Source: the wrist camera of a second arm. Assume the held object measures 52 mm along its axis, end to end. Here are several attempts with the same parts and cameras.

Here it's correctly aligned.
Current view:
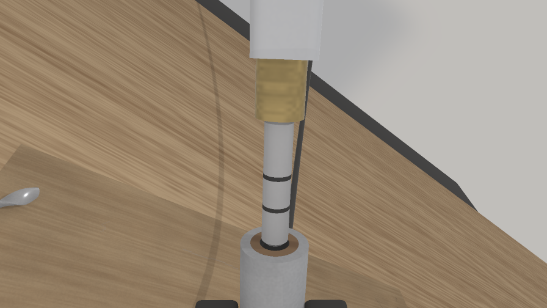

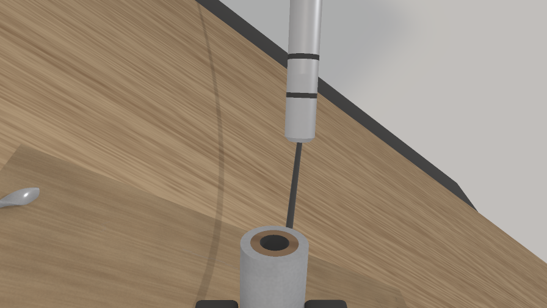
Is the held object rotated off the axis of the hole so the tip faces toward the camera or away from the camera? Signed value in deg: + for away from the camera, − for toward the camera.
-7
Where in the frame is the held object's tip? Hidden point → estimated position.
(299, 141)
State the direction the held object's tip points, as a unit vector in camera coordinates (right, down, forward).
[-0.04, 0.98, 0.17]

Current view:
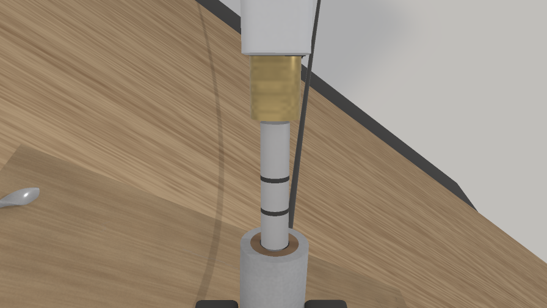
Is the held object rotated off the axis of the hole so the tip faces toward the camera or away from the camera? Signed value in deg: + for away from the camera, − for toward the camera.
-4
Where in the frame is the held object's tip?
(274, 246)
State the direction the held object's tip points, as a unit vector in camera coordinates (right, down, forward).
[0.00, 0.97, 0.23]

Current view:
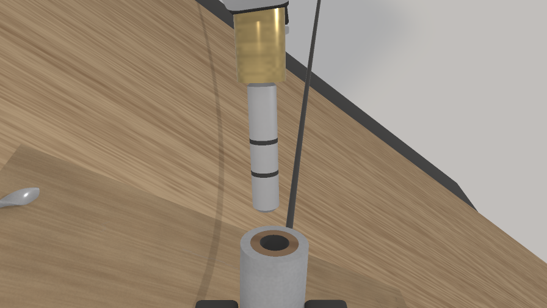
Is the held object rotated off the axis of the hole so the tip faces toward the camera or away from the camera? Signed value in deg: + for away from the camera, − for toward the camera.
-1
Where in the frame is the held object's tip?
(266, 208)
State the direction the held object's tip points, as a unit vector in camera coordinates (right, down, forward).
[0.03, 0.96, 0.28]

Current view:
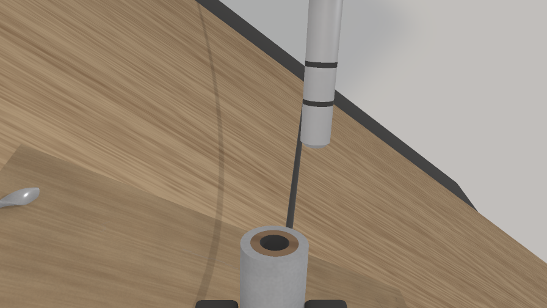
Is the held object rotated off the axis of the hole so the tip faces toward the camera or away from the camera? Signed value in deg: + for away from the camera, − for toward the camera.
3
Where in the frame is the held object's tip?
(314, 145)
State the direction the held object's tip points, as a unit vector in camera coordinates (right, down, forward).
[-0.03, 0.94, 0.34]

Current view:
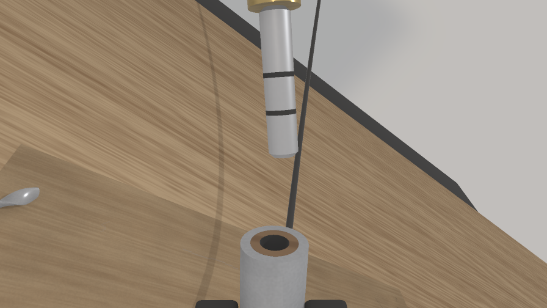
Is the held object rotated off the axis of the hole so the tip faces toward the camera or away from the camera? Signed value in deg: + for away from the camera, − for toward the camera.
-6
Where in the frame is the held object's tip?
(283, 156)
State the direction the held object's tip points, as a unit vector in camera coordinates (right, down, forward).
[0.07, 0.98, 0.20]

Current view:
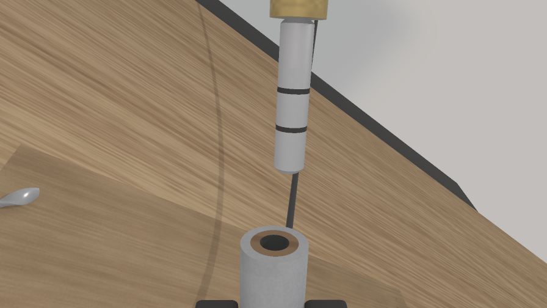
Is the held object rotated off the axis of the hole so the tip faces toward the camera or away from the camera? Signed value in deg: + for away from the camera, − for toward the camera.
1
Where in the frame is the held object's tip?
(288, 170)
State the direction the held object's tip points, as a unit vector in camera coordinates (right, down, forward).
[-0.04, 0.95, 0.32]

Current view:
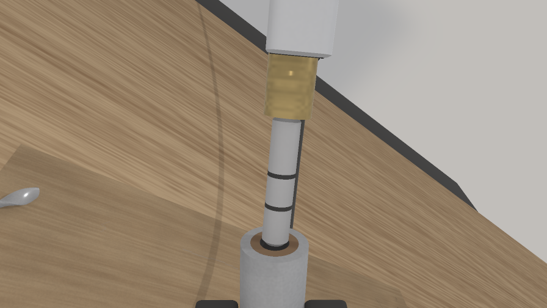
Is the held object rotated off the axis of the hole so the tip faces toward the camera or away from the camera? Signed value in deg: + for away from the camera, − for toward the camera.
-5
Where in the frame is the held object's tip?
(274, 242)
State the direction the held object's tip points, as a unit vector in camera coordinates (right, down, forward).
[-0.09, 0.97, 0.22]
